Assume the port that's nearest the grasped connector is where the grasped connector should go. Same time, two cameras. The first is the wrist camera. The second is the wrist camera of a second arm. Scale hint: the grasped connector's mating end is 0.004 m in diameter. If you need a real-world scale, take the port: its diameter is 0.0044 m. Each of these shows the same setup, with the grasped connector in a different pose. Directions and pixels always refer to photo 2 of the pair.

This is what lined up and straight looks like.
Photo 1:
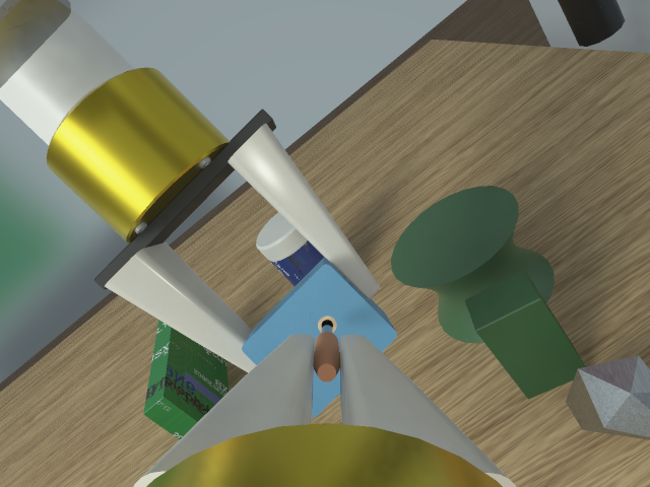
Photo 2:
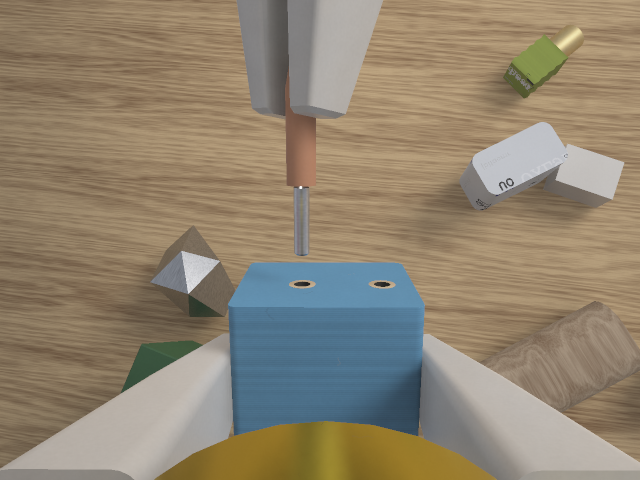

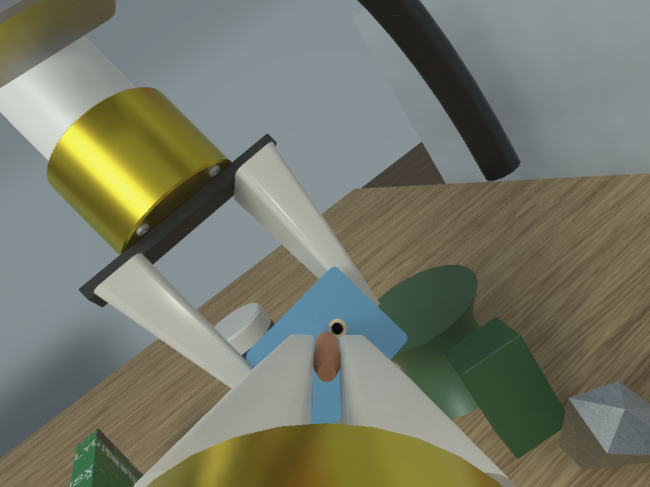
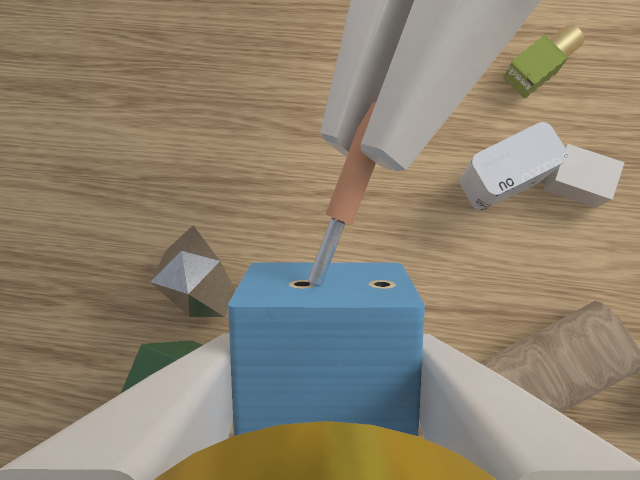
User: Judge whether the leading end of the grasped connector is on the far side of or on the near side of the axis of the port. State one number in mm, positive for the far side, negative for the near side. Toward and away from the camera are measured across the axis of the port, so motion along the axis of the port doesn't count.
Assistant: -2.3
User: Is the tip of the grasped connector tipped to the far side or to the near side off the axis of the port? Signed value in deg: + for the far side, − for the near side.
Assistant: -6.0
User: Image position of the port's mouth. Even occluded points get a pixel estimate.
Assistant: (302, 284)
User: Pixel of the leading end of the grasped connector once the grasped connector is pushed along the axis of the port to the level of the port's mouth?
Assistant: (313, 286)

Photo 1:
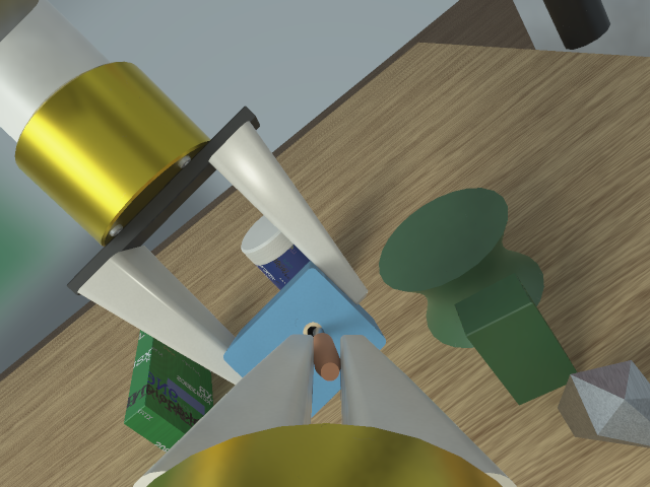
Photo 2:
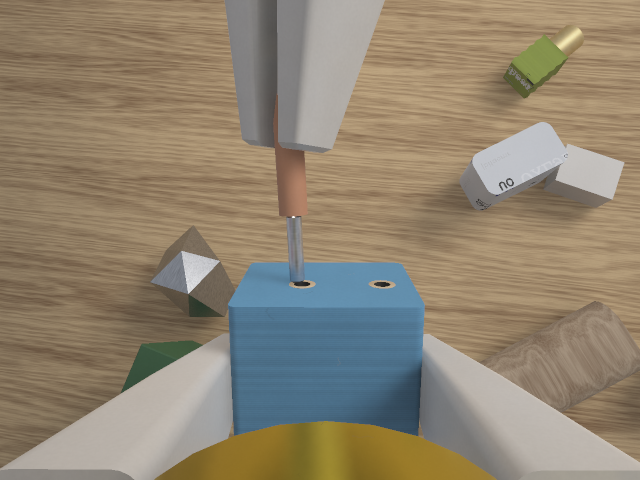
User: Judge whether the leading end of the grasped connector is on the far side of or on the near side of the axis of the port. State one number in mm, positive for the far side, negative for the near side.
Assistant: 1.5
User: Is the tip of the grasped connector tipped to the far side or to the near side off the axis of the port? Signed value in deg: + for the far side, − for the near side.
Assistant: -1.8
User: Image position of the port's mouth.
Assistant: (302, 284)
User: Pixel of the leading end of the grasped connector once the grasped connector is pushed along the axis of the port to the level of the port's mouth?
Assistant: (297, 282)

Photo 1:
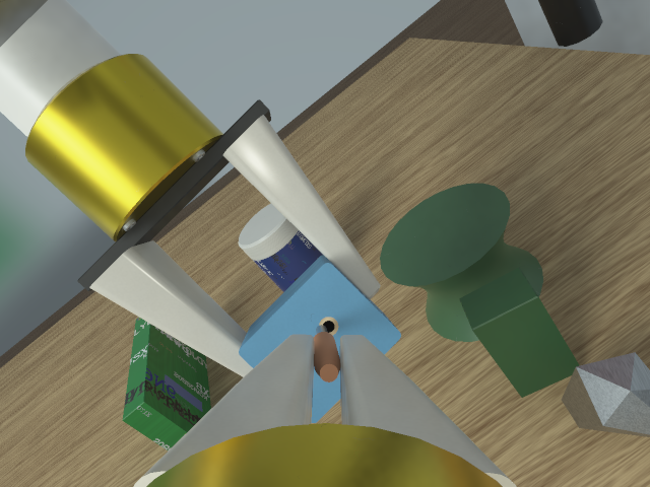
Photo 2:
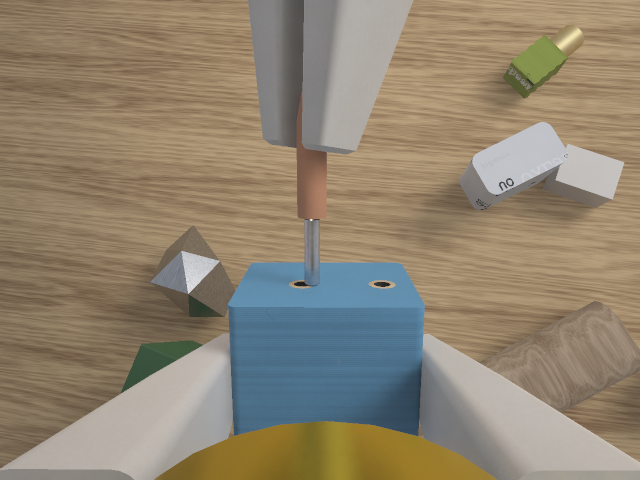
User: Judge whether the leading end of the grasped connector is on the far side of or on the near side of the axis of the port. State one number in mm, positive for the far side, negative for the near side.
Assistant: -1.1
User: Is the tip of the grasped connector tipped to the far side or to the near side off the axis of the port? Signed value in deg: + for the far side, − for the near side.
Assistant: 0.0
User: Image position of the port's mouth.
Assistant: (302, 284)
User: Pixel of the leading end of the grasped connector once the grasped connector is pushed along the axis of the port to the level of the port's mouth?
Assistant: (312, 285)

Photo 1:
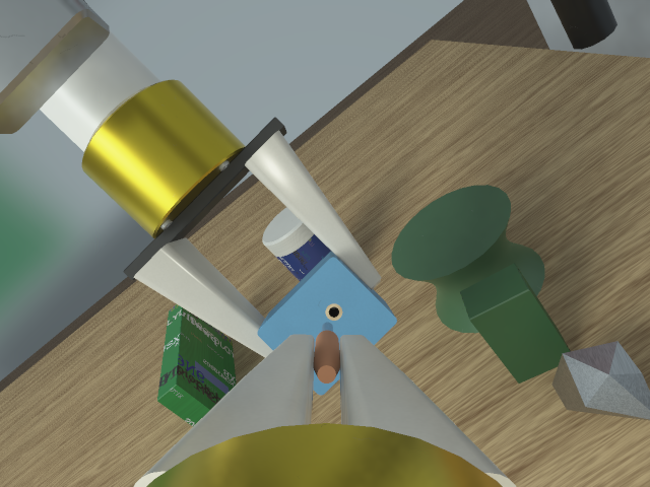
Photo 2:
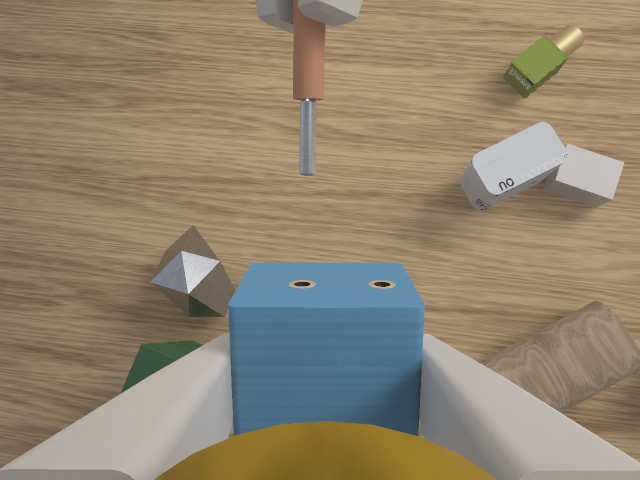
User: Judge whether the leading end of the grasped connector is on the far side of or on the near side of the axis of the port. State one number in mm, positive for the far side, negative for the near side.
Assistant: -2.1
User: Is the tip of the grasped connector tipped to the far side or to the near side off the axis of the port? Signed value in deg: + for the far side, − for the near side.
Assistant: -0.8
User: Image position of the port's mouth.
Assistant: (302, 284)
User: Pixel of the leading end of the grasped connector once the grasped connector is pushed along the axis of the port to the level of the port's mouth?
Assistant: (308, 286)
